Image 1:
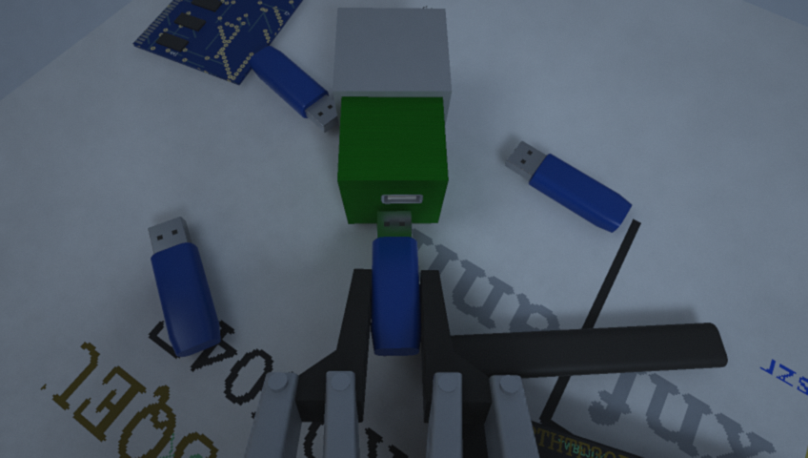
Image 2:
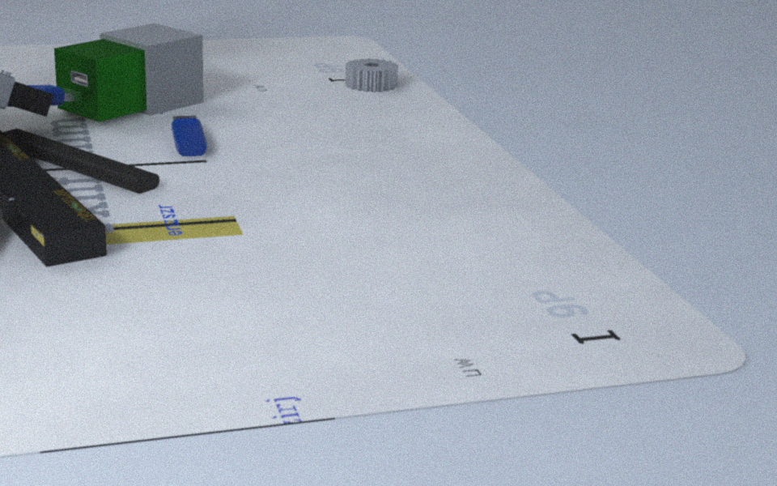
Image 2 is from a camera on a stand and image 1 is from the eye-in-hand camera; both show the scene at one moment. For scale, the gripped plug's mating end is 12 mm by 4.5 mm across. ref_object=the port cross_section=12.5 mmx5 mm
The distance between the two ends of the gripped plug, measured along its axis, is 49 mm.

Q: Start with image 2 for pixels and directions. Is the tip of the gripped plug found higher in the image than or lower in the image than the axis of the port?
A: lower
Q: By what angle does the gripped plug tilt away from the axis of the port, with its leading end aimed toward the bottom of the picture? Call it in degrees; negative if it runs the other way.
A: 9
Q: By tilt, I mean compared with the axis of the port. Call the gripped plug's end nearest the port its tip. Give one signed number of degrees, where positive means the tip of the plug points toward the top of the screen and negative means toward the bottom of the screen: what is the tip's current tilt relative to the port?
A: -9
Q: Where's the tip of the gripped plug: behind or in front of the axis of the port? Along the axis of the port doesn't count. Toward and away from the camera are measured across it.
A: behind
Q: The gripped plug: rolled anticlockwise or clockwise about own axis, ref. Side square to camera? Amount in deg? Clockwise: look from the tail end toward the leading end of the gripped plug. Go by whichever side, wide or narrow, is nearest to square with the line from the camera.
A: 12 deg clockwise
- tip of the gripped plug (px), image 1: (394, 214)
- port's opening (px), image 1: (402, 199)
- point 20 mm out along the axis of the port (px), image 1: (403, 255)
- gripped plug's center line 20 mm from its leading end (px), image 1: (395, 264)
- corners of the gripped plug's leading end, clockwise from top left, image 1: (377, 210), (411, 210), (410, 217), (377, 217)
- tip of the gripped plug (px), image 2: (74, 94)
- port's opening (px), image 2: (79, 78)
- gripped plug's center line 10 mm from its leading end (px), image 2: (59, 94)
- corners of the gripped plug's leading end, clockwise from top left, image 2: (68, 88), (82, 92), (81, 101), (67, 96)
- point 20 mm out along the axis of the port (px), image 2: (47, 85)
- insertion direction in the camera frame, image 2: [0.64, -0.26, 0.72]
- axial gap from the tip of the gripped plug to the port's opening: 1 mm
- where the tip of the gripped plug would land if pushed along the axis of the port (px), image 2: (77, 94)
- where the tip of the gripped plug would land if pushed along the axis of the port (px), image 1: (394, 210)
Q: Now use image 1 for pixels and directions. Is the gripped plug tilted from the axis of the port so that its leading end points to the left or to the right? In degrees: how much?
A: 0 deg
